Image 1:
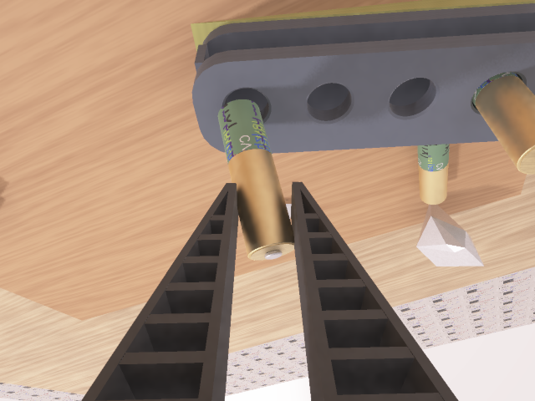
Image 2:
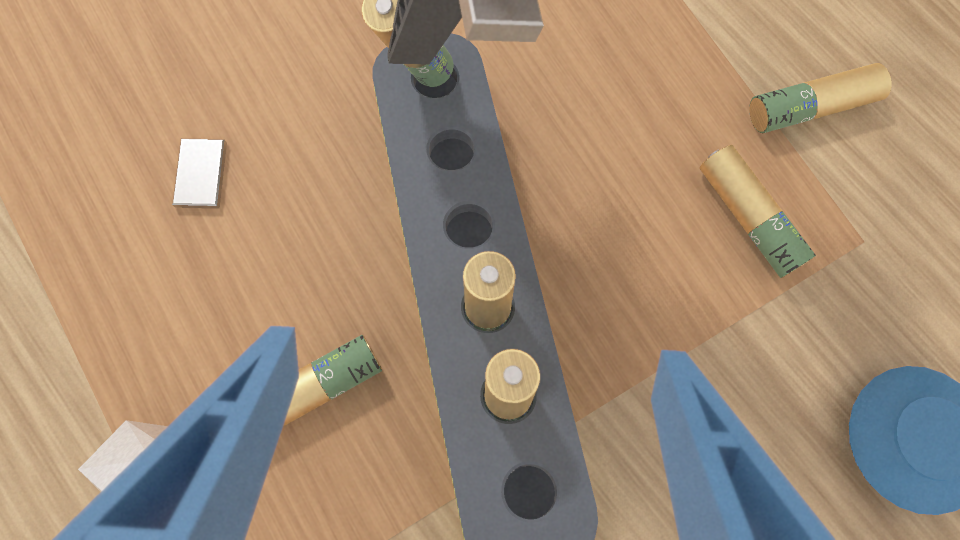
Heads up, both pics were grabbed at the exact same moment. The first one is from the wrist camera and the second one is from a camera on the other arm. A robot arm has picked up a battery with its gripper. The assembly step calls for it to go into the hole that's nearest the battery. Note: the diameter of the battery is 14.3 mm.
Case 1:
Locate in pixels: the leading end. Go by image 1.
(238, 113)
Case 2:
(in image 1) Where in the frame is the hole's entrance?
(246, 109)
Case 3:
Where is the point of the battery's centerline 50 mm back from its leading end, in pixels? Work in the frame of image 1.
(272, 252)
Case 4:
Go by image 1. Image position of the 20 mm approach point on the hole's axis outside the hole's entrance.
(245, 148)
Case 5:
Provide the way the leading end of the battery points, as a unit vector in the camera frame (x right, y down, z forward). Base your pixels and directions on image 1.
[-0.23, -0.89, 0.40]
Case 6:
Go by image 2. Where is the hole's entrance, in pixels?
(435, 77)
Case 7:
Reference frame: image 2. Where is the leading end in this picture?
(433, 67)
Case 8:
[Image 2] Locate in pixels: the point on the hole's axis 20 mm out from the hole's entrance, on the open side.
(431, 42)
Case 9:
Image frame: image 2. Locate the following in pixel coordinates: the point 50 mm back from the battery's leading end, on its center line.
(385, 6)
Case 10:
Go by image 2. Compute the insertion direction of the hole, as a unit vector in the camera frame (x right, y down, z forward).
[0.00, 0.33, 0.95]
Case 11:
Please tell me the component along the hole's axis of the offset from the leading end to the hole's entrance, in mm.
2.2 mm
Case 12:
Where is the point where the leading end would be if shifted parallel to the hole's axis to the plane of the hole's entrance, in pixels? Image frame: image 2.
(434, 70)
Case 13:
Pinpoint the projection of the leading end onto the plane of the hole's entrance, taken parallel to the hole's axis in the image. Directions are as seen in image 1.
(238, 109)
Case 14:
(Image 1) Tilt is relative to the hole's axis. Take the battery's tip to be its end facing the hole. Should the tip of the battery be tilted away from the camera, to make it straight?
Yes
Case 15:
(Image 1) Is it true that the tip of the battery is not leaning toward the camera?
No
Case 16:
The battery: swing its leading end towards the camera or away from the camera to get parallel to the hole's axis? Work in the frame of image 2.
towards
